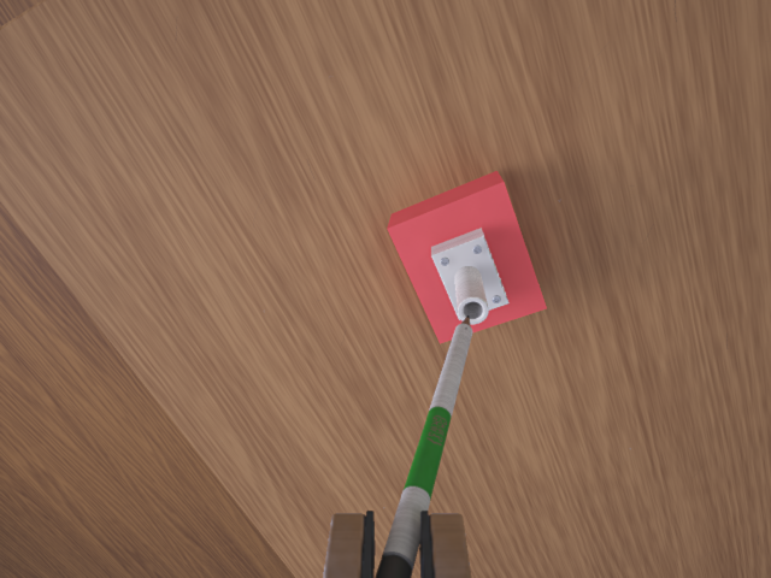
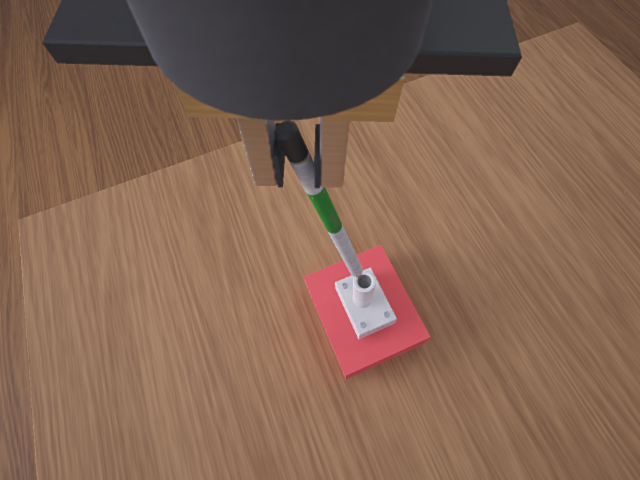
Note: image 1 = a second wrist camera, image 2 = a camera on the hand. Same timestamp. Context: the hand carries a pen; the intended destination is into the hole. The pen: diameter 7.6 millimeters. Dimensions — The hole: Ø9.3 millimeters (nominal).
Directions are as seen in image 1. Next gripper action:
Tilt the pen's back end 10.8° right and 2.9° away from the camera, pivoting on its leading end. Move the pen 3 mm right. Then slide it straight in.
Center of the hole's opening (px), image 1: [473, 311]
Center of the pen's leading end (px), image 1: [468, 316]
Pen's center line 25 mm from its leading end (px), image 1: [460, 343]
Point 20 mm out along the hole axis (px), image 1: [476, 333]
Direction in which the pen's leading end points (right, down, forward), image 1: [0.26, -0.41, 0.87]
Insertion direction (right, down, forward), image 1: [0.07, -0.44, 0.90]
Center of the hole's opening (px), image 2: [364, 280]
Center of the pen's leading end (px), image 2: [360, 278]
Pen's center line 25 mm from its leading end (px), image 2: [353, 264]
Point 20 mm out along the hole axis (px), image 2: [365, 269]
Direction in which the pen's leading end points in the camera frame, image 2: [0.24, 0.42, 0.88]
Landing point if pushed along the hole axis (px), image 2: [360, 281]
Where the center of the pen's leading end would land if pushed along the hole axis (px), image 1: [467, 311]
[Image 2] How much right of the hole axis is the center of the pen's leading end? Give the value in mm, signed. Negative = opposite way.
-3
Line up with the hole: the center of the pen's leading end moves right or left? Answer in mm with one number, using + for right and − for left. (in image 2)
+3
